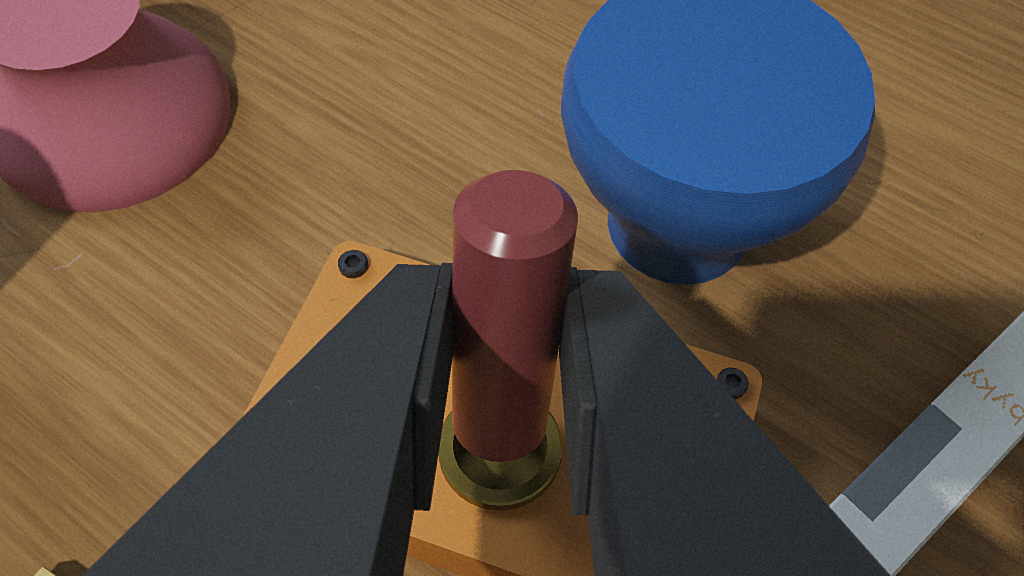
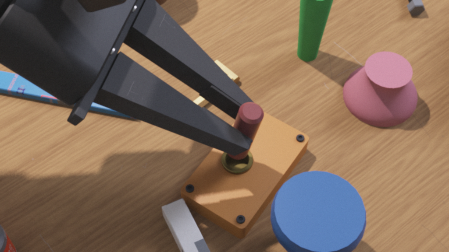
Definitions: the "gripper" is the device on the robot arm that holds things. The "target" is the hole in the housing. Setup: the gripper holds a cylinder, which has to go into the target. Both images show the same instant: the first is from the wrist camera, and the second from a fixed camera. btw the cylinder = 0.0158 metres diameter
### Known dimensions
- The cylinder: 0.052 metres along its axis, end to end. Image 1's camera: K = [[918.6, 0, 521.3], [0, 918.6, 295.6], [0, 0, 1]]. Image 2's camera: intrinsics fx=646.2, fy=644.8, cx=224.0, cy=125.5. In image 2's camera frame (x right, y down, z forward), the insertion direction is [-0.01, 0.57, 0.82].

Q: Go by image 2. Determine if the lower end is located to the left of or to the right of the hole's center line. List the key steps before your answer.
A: Lower end at [236, 150], hole at [237, 158]
Gap along the axis ≈ 9.8 mm
Pushed straight in, it lands at [236, 158]
Its miss has a component of 1.0 px left
Scale that way ≈ 1.45 px/mm
Offset = 1.0 / 1.45 = 0.7 mm
=> Left

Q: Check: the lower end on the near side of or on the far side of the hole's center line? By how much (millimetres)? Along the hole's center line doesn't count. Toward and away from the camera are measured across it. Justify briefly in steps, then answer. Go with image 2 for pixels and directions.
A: Image 2: lower end at [236, 150], hole at [237, 158]
Image 1: lower end at [499, 426], hole at [500, 444]
Let g be the gap along the axis, d the offset away from image 2's camera, and s the offset to the right in image 2
s ≈ -0.7 mm
In image 2 it looks 5.5 mm out along the axis: 0.53 g + 0.85 d = 5.5
In image 1 it looks -0.2 mm across the axis (right is positive): -0.98 d - 0.21 s = -0.2
Solving: g = 9.8 mm, d = 0.4 mm
=> 0.4 mm to the far side

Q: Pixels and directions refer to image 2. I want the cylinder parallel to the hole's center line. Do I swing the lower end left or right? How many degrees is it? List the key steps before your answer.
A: Lower end at [236, 150]
50 mm back along its center line: [251, 112]
If it were straight, that would be at [238, 107]
The difference has a component of 13.1 px right
At about 1.63 px/mm, that's 13.1 / 1.63 = 8.0 mm
Its back end leans asin(8.0 / 50) = 9° that way, so its lower end points left
=> 9° right

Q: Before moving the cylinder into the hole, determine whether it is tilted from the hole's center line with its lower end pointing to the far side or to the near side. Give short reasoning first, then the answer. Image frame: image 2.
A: Lower end at [236, 150]
50 mm back along its center line: [251, 112]
If it were straight, that would be at [238, 107]
The difference has a component of 4.6 px to the near side
At about 1.32 px/mm, that's 4.6 / 1.32 = 3.5 mm
Its back end leans asin(3.5 / 50) = 4° that way, so its lower end points to the far side
=> Far side

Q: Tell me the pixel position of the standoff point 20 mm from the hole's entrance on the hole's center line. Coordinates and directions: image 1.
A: [501, 397]

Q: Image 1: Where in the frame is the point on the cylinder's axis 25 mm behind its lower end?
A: [506, 334]

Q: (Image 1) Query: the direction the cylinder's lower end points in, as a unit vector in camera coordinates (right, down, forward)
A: [-0.06, 0.65, 0.76]

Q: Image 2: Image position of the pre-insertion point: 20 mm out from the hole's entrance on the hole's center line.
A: [238, 142]

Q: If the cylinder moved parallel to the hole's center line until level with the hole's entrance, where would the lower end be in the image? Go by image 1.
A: [498, 447]
